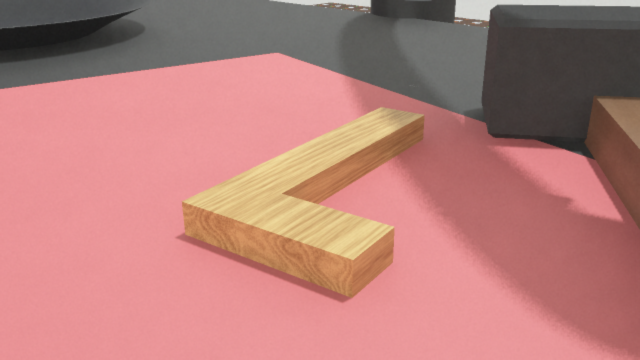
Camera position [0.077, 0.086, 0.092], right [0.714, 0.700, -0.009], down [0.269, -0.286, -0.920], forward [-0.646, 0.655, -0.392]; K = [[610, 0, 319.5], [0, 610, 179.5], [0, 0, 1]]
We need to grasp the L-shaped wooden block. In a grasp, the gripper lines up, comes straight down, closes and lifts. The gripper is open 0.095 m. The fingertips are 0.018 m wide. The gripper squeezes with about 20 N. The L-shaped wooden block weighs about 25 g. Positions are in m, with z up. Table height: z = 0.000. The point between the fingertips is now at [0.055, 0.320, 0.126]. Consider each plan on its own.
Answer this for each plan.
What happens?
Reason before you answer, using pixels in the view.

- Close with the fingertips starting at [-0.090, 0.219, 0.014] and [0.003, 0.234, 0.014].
Open fingertips: [249, 148] and [500, 212]
Their height above the table: 0.014 m
Way in: clear.
Between the pads: nothing. They close 0.002 m short of it.
Answer: The fingers miss it, and close on air.

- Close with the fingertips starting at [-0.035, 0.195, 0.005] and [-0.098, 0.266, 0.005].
Open fingertips: [309, 242] and [323, 136]
Their height above the table: 0.005 m
Way in: a finger hits the L-shaped wooden block at [274, 224].
Answer: A finger hits the L-shaped wooden block on the way in.

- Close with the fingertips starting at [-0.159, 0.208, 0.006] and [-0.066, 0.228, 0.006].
Open fingertips: [130, 135] and [313, 179]
Their height above the table: 0.006 m
Way in: a finger hits the L-shaped wooden block at [299, 175].
Answer: A finger hits the L-shaped wooden block on the way in.
